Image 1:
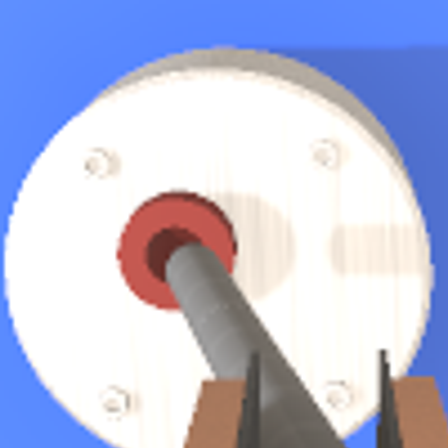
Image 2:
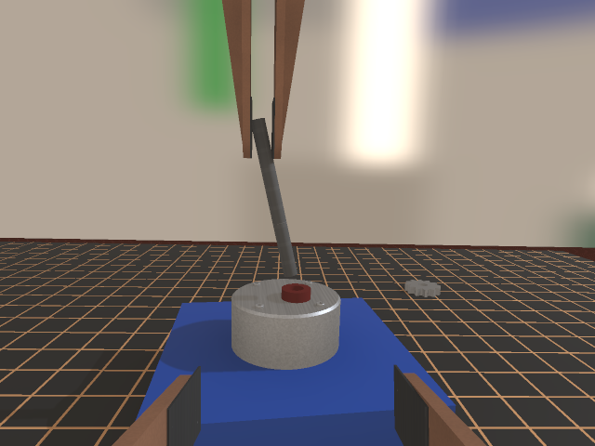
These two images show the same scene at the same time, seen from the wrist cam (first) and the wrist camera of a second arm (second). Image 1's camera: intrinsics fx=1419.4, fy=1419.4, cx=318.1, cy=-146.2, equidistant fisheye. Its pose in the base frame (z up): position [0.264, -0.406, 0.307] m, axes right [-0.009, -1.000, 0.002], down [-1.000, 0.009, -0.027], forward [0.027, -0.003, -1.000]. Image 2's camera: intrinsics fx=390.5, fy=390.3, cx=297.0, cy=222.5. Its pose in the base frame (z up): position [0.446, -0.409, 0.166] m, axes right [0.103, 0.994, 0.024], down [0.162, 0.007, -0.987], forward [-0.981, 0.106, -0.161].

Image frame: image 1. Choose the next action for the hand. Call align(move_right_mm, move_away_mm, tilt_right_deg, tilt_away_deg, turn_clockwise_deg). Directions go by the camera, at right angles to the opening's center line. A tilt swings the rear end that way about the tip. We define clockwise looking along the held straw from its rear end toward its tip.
align(-3.5, 1.2, -12, 5, 0)
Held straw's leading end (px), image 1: (193, 271)
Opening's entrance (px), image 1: (175, 256)
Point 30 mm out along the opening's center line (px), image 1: (155, 309)
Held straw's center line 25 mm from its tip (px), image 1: (219, 316)
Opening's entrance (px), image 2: (296, 288)
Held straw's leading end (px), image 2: (290, 274)
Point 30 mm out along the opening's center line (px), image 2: (297, 242)
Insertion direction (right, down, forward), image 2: [-0.02, 0.99, 0.16]
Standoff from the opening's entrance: 9.1 mm
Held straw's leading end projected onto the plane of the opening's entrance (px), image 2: (290, 288)
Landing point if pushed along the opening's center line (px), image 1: (198, 256)
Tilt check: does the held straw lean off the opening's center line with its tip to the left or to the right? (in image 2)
Right
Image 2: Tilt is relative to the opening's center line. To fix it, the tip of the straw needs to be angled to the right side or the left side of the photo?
It needs to be angled to the left side.
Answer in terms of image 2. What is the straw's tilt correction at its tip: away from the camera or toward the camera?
The tip needs 2° toward the camera.
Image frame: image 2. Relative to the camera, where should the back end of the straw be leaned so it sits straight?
Away from the camera
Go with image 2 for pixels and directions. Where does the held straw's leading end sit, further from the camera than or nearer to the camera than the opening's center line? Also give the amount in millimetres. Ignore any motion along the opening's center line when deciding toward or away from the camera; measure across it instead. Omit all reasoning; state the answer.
0.4 mm nearer
